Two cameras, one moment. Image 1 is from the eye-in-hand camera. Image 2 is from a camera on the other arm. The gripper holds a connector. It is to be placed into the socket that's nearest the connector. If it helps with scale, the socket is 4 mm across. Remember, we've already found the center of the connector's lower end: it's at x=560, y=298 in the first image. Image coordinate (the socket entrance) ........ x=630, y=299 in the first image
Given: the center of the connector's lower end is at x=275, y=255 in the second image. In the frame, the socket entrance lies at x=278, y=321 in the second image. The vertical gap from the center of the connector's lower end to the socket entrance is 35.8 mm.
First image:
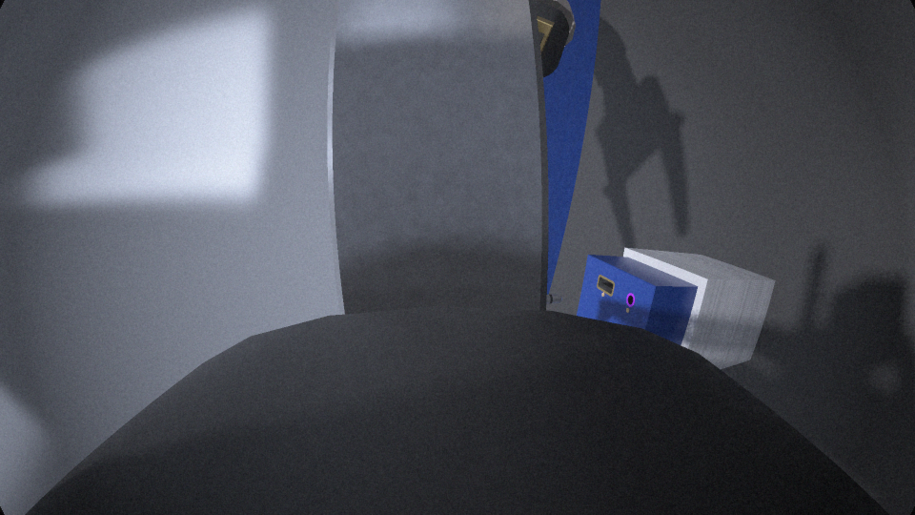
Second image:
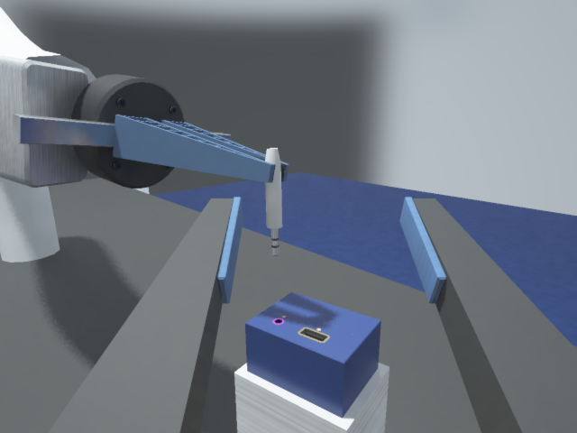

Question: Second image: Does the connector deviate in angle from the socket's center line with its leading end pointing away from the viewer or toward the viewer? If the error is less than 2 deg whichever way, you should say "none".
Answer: Toward
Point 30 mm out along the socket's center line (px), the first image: x=572, y=300
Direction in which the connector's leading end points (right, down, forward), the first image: [0.98, 0.00, 0.19]
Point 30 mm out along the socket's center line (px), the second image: x=277, y=266
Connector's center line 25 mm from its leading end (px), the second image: x=273, y=203
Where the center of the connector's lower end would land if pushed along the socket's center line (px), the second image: x=276, y=322
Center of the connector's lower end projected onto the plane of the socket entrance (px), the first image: x=631, y=298

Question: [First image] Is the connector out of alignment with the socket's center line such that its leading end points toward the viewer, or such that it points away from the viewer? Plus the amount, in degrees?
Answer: Hard to tell from this view: somewhere between 16 deg toward and 13 deg away. A closer look or another angle would help.

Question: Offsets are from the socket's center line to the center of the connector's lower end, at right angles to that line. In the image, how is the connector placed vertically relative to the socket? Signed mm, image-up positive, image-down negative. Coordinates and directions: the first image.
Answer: +0.7 mm

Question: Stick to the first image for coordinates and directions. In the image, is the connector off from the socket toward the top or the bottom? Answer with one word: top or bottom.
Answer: top
